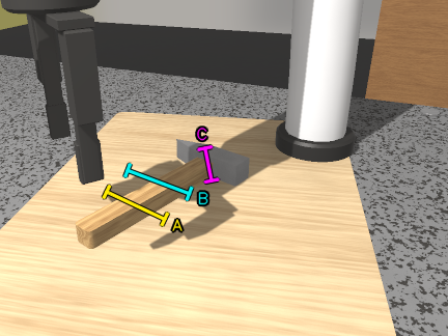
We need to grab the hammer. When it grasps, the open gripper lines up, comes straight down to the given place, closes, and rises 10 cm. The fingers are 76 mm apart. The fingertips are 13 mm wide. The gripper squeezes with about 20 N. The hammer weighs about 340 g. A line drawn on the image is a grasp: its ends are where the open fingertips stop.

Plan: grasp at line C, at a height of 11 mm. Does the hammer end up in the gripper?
Yes.
